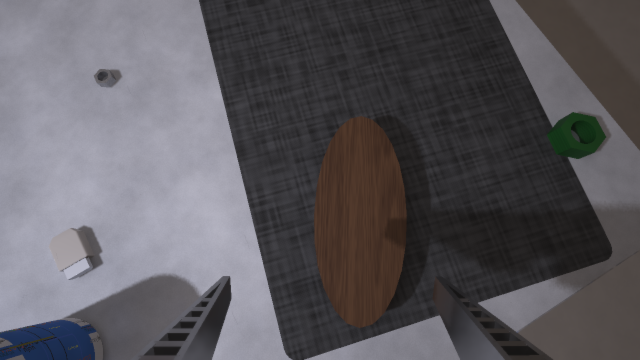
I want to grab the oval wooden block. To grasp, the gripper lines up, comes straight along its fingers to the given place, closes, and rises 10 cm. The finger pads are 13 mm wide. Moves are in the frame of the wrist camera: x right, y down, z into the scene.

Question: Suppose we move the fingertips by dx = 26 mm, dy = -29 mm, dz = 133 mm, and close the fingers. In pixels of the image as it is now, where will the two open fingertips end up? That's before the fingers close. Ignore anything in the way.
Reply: [299, 206] and [411, 207]

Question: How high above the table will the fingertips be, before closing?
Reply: 24 mm

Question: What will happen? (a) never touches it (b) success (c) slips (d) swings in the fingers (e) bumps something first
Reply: b

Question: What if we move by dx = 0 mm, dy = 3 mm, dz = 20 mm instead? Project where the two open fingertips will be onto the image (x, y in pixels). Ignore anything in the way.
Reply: [240, 281] and [421, 281]

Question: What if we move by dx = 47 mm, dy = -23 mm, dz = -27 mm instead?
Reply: [327, 252] and [568, 253]

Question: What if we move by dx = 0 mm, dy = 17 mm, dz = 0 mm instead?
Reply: [230, 322] and [433, 322]

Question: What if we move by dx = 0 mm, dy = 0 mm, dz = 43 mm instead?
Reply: [248, 264] and [409, 265]

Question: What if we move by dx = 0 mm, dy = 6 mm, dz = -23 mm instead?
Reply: [216, 319] and [452, 319]

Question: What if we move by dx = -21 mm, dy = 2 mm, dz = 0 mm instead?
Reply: [187, 292] and [391, 292]

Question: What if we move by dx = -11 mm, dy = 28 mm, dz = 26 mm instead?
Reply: [223, 322] and [399, 322]
